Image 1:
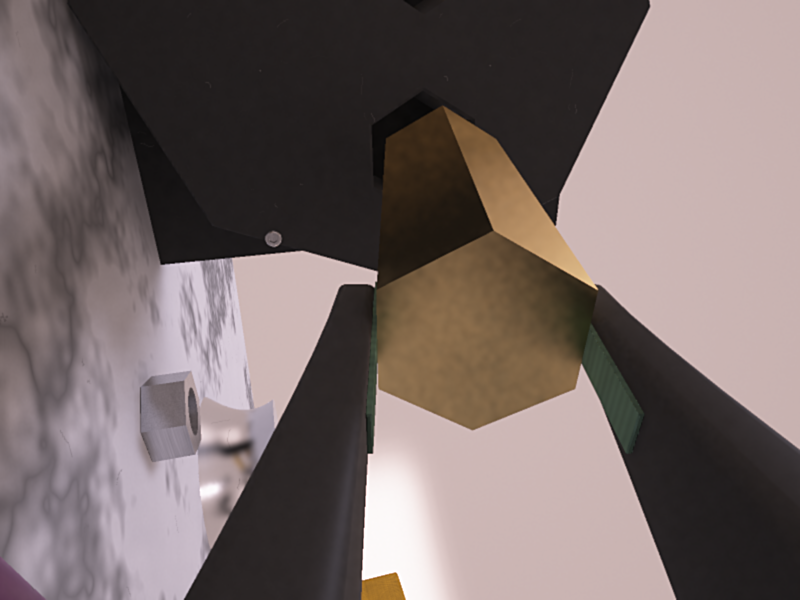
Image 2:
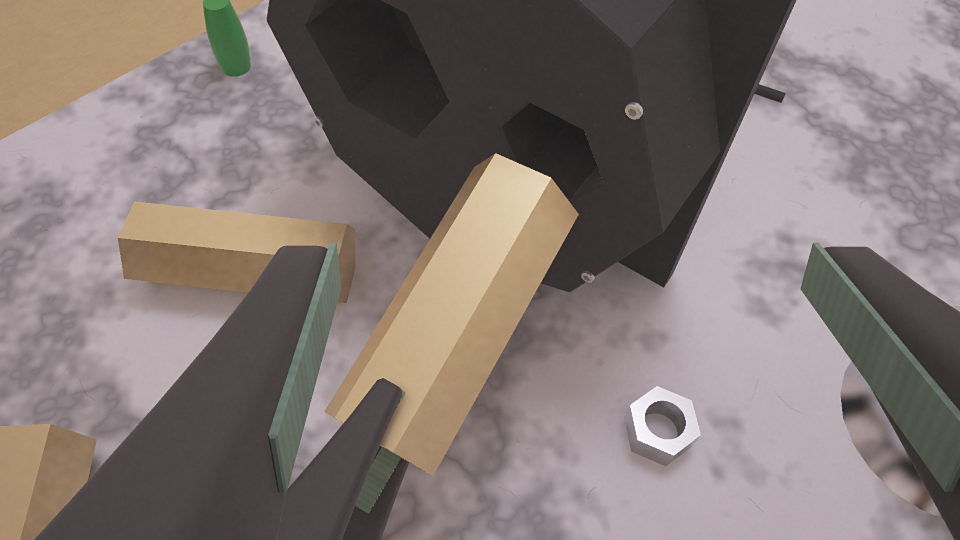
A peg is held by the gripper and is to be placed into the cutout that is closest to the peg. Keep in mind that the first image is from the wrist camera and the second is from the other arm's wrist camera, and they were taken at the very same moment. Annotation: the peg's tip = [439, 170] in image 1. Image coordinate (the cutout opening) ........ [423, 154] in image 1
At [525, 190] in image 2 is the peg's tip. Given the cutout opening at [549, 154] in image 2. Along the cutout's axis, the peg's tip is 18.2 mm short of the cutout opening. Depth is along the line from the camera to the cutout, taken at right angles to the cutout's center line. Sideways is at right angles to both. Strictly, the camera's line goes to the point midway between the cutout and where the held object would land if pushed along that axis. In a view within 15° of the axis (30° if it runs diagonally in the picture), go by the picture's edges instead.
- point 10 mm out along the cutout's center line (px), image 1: [431, 159]
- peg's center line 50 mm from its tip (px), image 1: [454, 232]
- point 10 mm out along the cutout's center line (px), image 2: [533, 172]
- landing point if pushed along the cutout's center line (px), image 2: [554, 157]
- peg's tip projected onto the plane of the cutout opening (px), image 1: [423, 160]
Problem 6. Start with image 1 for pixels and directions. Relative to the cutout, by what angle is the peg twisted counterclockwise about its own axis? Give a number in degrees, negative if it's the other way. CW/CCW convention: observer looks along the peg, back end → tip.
0
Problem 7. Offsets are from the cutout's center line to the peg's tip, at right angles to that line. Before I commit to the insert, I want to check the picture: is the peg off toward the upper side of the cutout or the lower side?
It's off toward the lower side in the picture.
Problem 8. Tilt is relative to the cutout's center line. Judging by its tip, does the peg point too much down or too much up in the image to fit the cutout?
up
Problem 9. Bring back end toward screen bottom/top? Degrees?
Toward screen top, 12°
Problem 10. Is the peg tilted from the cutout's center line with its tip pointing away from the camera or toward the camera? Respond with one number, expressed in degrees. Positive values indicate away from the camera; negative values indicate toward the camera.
+10
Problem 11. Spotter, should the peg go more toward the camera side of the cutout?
Yes
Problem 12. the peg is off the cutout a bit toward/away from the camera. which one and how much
away, 1.0 mm
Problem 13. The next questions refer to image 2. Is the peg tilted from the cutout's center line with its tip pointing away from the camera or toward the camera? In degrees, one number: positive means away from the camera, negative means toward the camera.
-12
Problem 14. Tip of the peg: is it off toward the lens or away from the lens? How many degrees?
Toward the lens, 12°
